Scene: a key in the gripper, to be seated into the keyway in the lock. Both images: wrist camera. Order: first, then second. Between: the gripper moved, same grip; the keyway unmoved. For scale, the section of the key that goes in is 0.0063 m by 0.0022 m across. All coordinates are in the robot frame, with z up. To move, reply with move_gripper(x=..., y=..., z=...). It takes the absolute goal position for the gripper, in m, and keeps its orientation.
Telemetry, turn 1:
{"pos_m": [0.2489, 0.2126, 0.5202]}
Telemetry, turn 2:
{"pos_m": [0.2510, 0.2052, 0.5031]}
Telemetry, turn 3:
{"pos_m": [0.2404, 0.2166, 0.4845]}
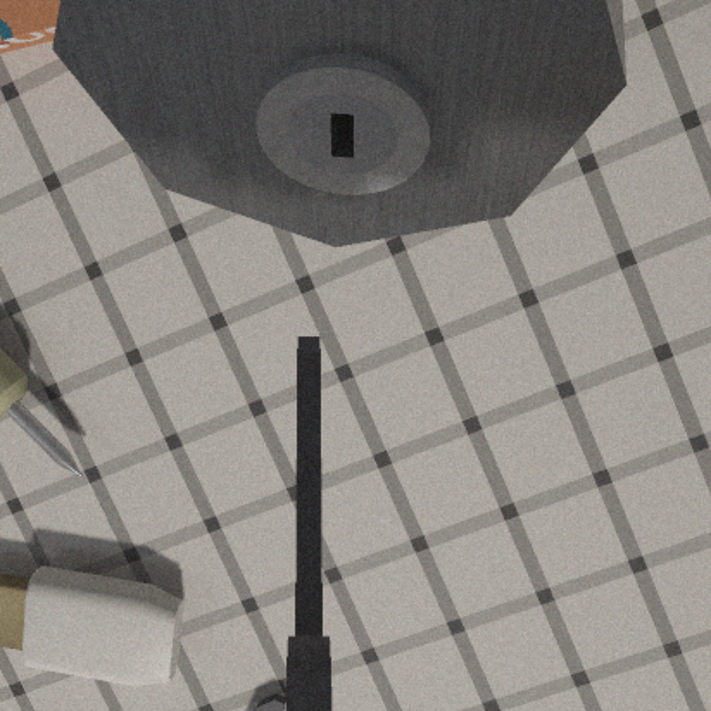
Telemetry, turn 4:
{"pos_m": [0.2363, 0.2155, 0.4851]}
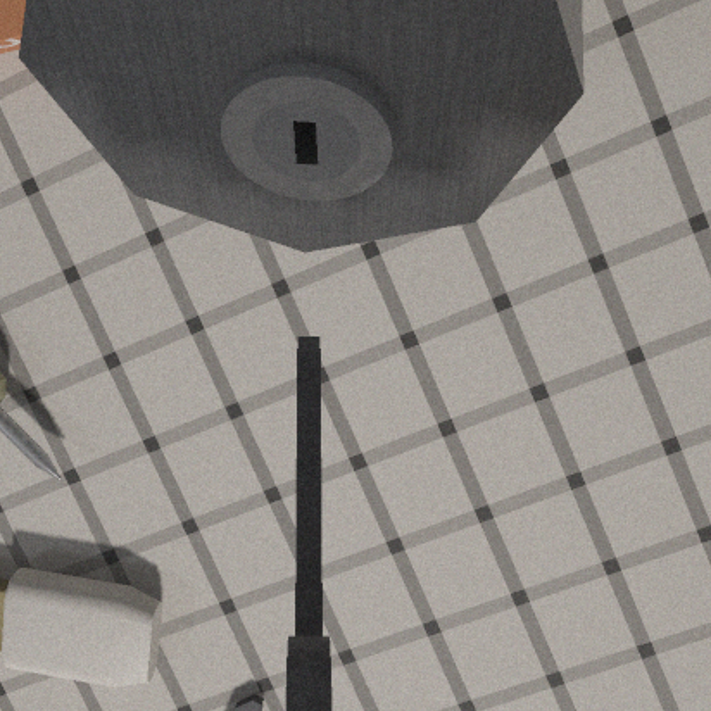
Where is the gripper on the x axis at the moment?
0.2363
